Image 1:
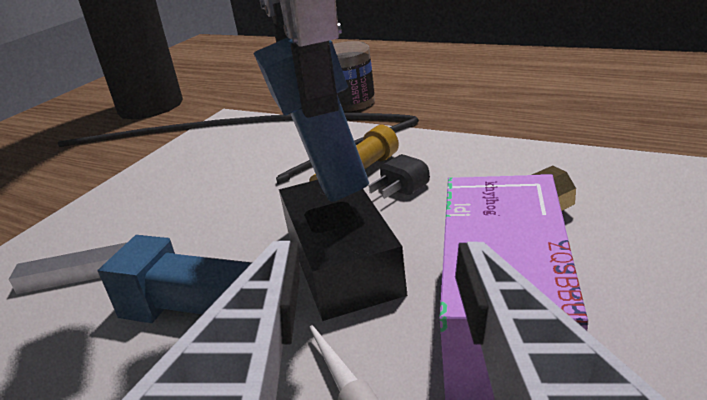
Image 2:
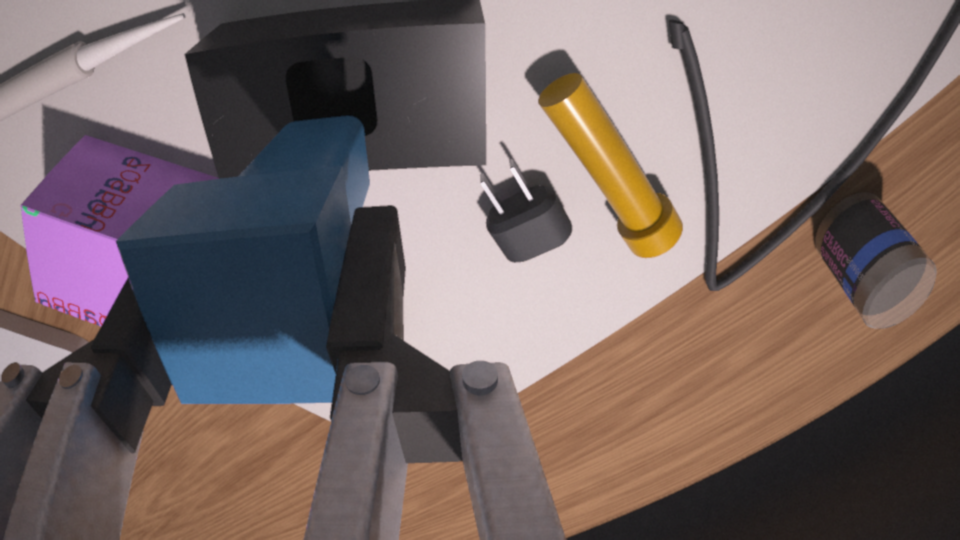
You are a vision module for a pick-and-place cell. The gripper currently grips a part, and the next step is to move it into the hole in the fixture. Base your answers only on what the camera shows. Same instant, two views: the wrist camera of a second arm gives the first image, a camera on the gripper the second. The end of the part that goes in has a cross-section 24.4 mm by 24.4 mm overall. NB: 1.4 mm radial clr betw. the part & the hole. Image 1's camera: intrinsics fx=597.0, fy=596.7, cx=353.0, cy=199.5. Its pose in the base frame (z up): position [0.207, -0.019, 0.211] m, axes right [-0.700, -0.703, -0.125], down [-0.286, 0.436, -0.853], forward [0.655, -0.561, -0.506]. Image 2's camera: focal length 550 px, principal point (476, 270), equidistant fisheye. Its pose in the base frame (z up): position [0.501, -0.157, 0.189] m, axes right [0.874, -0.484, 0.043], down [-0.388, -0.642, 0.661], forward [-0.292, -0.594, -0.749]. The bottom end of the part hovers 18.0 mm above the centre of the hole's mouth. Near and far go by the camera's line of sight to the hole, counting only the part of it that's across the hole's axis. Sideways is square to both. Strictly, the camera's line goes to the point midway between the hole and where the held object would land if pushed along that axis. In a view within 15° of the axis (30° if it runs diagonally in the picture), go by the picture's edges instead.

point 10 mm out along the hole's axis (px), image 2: (325, 113)
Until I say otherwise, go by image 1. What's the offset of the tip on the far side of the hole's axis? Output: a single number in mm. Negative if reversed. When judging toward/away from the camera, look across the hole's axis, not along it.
2
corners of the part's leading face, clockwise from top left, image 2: (279, 123), (362, 114), (371, 194), (293, 200)
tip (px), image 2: (325, 159)
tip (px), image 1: (344, 184)
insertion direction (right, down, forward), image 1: [0.13, 0.85, 0.51]
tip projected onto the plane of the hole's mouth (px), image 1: (348, 211)
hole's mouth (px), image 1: (330, 216)
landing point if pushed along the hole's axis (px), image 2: (336, 131)
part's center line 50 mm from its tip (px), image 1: (313, 105)
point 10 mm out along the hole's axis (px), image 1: (328, 201)
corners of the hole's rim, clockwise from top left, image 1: (302, 211), (346, 199), (360, 222), (313, 235)
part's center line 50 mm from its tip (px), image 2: (281, 236)
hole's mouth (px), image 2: (331, 100)
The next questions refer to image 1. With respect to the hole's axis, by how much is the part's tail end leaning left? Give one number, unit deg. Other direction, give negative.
11
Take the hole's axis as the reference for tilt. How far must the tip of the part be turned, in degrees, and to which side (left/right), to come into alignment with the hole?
11 degrees, left
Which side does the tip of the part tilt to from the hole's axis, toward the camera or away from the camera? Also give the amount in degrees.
away, 1°
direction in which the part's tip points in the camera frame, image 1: [0.31, 0.80, 0.52]
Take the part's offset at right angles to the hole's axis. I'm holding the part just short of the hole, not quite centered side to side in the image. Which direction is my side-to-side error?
Rightward.
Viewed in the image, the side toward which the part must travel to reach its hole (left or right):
Left
